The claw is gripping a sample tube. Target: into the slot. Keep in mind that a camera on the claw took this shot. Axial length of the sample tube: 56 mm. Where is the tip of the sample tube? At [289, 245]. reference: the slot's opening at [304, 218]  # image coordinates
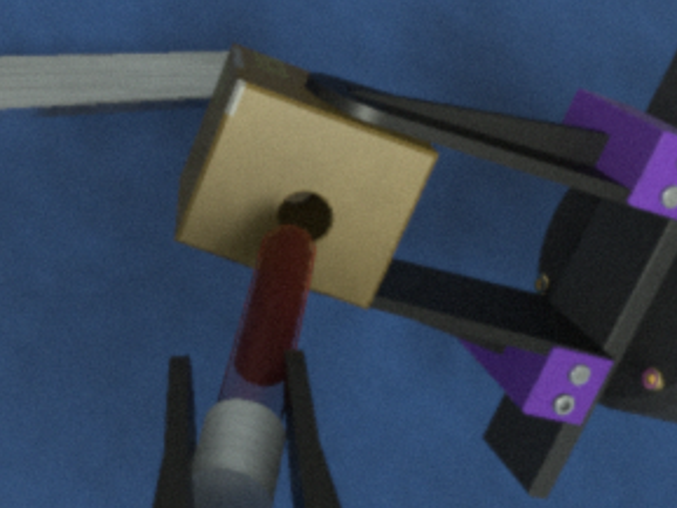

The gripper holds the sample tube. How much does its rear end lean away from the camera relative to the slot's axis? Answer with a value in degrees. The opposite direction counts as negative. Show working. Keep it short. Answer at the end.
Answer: Leading end at [289, 245]
50 mm back along its center line: [237, 462]
If it were straight, that would be at [319, 384]
The difference has a component of 71.5 px away from the camera
At about 6.68 px/mm, that's 71.5 / 6.68 = 10.7 mm
Its rear end leans asin(10.7 / 50) = 12° that way, so its leading end points toward the camera
Answer: 12
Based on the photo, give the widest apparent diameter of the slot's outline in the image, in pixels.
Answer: 54 px
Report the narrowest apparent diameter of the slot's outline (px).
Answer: 51 px
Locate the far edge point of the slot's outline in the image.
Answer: [310, 243]
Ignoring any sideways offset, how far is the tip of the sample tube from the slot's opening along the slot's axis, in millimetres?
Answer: 12.4 mm
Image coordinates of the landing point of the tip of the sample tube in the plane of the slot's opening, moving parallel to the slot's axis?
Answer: [284, 221]
